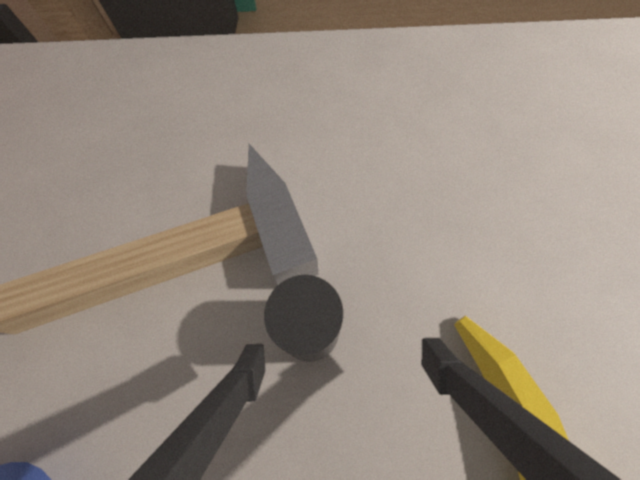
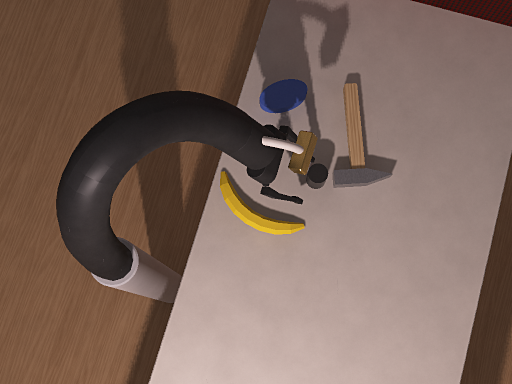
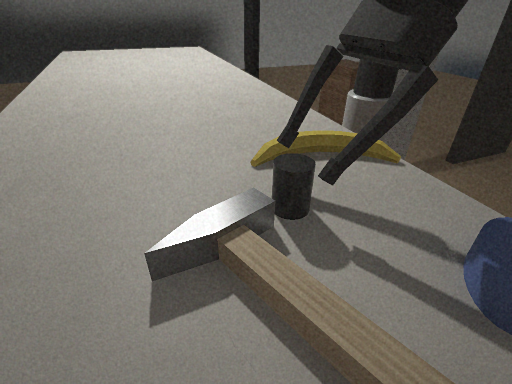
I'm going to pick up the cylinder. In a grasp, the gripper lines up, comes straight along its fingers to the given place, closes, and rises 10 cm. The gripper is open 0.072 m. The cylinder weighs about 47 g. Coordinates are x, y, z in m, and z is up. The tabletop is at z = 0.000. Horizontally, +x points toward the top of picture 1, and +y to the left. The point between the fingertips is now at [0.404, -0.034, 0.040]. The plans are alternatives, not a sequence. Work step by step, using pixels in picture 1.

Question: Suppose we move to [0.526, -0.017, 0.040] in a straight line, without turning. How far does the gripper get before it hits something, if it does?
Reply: Path of the gripper's tip: [342, 354] to [311, 156]
Height above the table: 0.040 m to 0.040 m
Nothing is in the way.
Answer: All the way

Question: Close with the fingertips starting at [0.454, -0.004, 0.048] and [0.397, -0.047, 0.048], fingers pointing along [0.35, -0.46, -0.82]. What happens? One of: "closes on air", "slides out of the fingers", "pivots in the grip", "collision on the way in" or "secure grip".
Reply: Open fingertips: [281, 248] and [376, 370]
Their height above the table: 0.048 m
Way in: clear.
The fingers overlap it by 0.005 m from their tips.
Width at the pads: 0.035 m
Once gripped, the pads press on it about 5° from head-on.
Weight: about 47 g
Center of mass: [307, 322]
The pads can hold that.
Answer: secure grip
